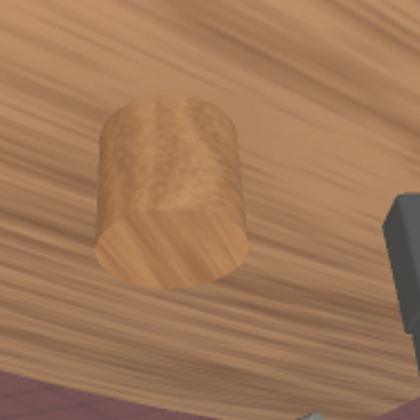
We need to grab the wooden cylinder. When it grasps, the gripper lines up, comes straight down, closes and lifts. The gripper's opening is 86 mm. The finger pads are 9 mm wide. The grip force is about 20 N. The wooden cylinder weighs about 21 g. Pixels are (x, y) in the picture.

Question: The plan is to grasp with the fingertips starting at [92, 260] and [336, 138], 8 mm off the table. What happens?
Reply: It slips out as the fingers close.
